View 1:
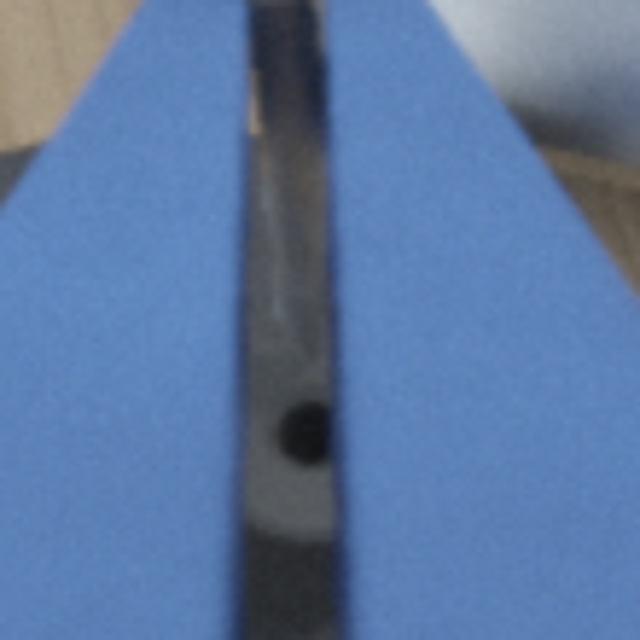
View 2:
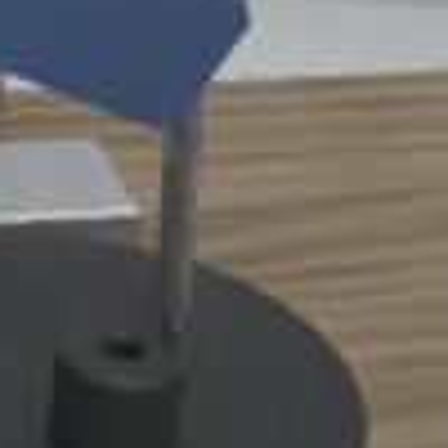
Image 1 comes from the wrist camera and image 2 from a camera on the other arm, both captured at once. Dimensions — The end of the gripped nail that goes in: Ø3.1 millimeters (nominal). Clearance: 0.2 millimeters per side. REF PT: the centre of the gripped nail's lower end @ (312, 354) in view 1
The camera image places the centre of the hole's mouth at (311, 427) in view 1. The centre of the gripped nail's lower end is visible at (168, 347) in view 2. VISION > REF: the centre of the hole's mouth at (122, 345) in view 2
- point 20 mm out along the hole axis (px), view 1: (312, 218)
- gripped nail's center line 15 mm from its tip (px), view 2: (179, 190)

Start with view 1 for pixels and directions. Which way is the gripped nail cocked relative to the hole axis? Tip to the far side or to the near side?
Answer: far side

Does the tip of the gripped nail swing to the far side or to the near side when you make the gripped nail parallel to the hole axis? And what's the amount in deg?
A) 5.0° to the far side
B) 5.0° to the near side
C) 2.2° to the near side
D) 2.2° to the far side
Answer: C
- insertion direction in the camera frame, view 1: [0.01, 0.69, 0.72]
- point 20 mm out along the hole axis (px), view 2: (145, 138)

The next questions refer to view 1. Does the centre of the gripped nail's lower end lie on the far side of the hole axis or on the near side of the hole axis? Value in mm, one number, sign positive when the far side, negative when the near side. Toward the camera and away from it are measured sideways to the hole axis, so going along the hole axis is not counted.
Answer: 4

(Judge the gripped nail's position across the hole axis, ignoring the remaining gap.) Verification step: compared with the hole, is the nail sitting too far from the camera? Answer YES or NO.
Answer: YES
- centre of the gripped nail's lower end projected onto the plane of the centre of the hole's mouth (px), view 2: (168, 349)
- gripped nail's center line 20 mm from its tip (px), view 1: (294, 156)
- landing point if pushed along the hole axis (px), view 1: (312, 356)
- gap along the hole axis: 0 mm

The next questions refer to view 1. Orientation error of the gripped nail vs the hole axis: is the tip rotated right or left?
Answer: right

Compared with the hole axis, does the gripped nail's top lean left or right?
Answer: left

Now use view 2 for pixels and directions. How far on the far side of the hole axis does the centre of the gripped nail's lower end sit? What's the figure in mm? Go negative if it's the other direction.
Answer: 0
